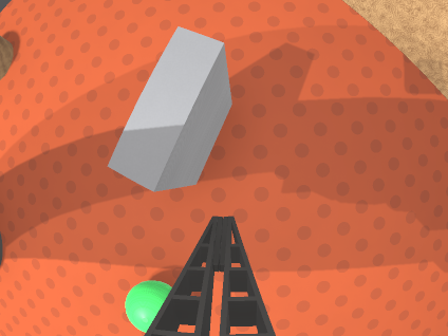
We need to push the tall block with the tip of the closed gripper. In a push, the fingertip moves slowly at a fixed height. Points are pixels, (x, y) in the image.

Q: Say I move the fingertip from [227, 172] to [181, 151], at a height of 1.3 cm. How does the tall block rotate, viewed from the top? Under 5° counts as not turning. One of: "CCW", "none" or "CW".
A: CW
